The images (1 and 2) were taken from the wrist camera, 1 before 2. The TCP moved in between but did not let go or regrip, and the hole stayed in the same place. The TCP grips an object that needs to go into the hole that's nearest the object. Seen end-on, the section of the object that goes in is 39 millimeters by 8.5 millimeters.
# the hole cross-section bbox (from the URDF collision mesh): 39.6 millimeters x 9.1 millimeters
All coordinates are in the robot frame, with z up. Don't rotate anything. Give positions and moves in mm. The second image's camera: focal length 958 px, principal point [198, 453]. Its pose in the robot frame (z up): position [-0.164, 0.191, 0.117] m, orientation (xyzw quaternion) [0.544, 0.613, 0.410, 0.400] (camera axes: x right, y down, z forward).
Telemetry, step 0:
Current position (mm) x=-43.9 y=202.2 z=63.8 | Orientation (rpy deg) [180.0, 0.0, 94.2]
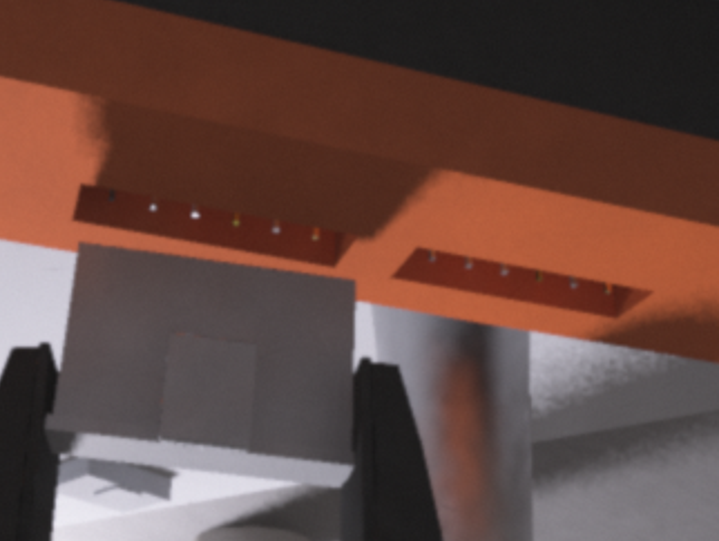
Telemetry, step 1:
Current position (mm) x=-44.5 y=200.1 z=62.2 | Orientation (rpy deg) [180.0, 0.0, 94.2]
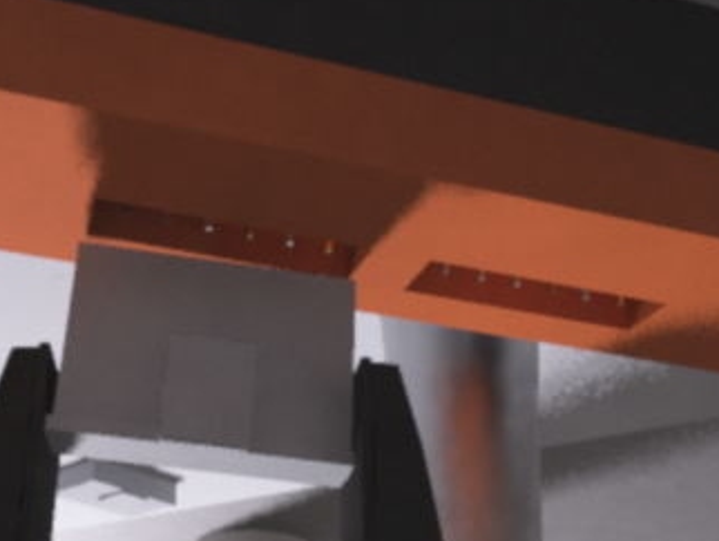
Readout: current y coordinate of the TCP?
200.1 mm
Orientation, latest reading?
[180.0, 0.0, 94.2]
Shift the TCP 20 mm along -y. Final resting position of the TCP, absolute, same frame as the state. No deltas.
x=-44.5 y=180.1 z=62.2
